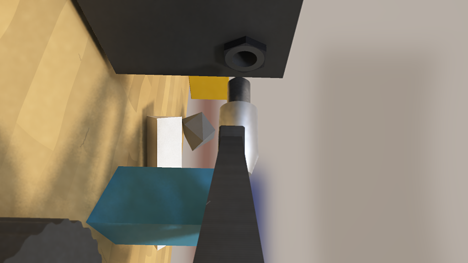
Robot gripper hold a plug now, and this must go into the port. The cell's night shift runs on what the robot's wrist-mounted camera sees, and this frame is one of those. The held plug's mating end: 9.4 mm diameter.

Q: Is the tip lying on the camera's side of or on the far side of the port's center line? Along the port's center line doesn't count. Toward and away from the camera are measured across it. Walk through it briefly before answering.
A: Tip at [239, 81], port at [244, 59]
Gap along the axis ≈ 5.5 mm
Pushed straight in, it lands at [239, 70]
Its miss has a component of 11.5 px away from the camera
Scale that way ≈ 1.54 px/mm
Offset = 11.5 / 1.54 = 7.5 mm
=> far side
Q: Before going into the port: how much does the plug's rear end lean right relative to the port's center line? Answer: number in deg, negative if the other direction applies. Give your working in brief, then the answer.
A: Tip at [239, 81]
10 mm back along its center line: [238, 102]
If it were straight, that would be at [238, 102]
The difference has a component of 0.0 px left
At about 2.51 px/mm, that's 0.0 / 2.51 = 0.0 mm
Its rear end leans asin(0.0 / 10) = 0° that way
=> 0
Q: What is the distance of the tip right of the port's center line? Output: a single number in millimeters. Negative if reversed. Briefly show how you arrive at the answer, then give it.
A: Tip at [239, 81], port at [244, 59]
Gap along the axis ≈ 5.5 mm
Pushed straight in, it lands at [239, 70]
Its miss has a component of 5.4 px left
Scale that way ≈ 2.45 px/mm
Offset = 5.4 / 2.45 = 2.2 mm
=> -2.2
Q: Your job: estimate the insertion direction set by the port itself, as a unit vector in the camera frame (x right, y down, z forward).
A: [0.02, -0.90, 0.44]
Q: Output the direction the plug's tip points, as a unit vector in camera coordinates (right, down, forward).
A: [0.02, -0.90, 0.44]
